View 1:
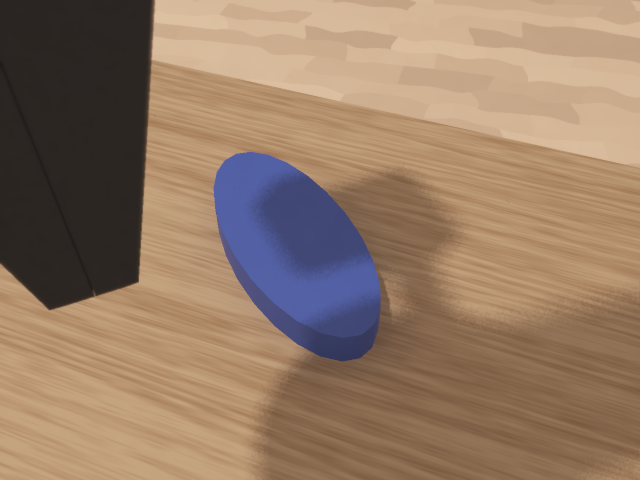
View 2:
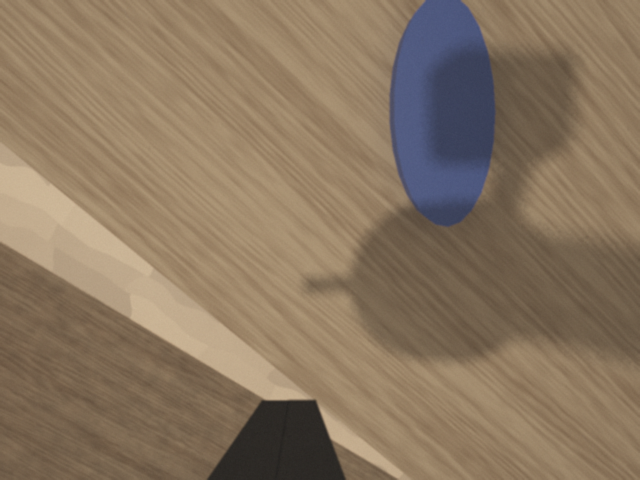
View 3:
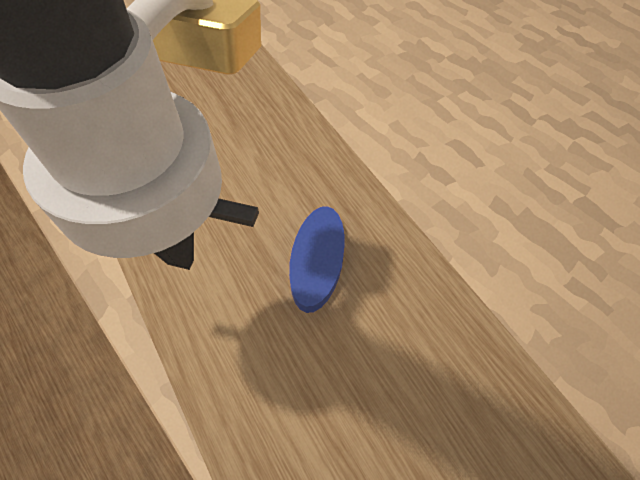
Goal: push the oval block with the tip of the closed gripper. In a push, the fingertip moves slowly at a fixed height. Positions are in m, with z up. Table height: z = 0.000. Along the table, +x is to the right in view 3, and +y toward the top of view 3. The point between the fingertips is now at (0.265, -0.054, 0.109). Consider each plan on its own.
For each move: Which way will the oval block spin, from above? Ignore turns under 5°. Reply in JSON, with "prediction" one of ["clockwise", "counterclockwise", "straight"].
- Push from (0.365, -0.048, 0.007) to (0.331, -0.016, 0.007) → {"prediction": "clockwise"}
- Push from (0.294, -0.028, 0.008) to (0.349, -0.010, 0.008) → {"prediction": "counterclockwise"}
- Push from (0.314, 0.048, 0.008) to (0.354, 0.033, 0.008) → {"prediction": "clockwise"}
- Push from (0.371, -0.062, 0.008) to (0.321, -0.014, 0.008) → {"prediction": "clockwise"}
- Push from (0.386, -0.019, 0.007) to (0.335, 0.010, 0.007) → {"prediction": "clockwise"}
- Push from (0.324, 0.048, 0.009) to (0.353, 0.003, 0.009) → {"prediction": "clockwise"}
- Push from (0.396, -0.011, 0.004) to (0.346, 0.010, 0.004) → {"prediction": "straight"}
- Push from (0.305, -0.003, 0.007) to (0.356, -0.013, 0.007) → {"prediction": "counterclockwise"}
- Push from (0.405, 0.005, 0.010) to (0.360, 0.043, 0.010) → {"prediction": "counterclockwise"}
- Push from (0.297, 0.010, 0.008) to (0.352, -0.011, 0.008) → {"prediction": "counterclockwise"}
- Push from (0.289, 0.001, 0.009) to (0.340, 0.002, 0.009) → {"prediction": "counterclockwise"}
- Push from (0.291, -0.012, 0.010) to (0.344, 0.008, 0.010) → {"prediction": "straight"}
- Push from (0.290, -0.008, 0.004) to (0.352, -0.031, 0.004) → {"prediction": "counterclockwise"}
